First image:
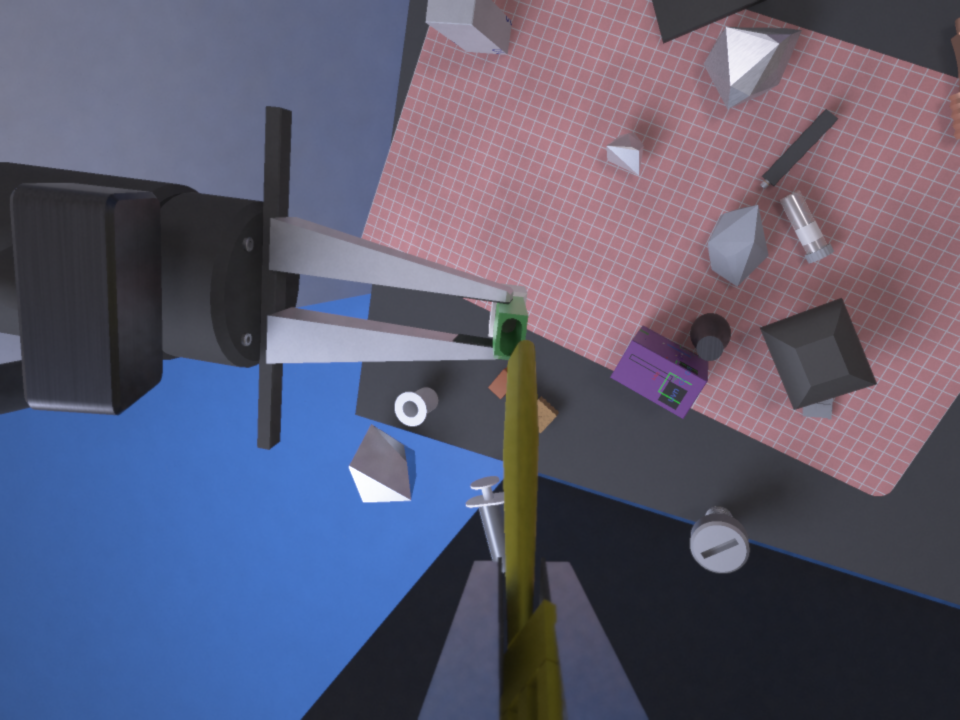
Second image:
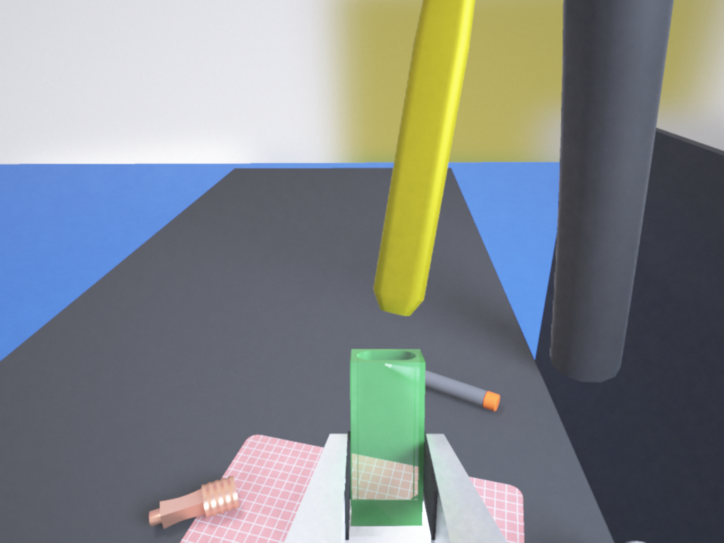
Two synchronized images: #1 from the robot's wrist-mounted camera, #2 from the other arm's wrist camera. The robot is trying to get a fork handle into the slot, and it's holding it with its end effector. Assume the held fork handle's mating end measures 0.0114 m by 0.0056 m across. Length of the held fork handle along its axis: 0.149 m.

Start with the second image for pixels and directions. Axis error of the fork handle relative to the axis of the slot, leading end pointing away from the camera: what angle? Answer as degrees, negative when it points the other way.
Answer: 1
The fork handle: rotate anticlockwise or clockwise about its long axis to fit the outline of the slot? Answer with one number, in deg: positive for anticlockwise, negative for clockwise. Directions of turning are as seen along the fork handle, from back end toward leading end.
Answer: 20
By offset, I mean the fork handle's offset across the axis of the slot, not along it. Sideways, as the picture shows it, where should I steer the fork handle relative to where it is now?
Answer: Further left
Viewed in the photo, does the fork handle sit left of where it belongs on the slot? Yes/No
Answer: No
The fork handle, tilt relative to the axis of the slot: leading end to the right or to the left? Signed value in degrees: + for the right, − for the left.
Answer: -9
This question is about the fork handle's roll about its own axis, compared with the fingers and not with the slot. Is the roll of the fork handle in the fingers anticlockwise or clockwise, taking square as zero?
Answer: Clockwise
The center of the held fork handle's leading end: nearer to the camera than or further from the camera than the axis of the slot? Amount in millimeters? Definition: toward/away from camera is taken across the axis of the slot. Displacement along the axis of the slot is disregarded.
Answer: 3.4 mm further
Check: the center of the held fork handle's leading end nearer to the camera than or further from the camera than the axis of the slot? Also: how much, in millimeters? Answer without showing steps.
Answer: 3.4 mm further
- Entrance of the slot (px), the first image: (510, 337)
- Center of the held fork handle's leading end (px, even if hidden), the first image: (521, 350)
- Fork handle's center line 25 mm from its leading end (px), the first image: (521, 386)
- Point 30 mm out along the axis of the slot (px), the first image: (513, 361)
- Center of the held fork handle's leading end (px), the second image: (395, 312)
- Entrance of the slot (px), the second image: (386, 355)
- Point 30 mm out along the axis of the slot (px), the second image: (387, 214)
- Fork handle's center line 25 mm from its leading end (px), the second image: (414, 197)
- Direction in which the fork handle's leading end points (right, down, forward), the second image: [-0.16, 0.98, 0.15]
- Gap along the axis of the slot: 8.7 mm
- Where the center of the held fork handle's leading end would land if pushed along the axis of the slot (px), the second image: (394, 351)
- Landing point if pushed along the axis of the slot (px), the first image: (520, 344)
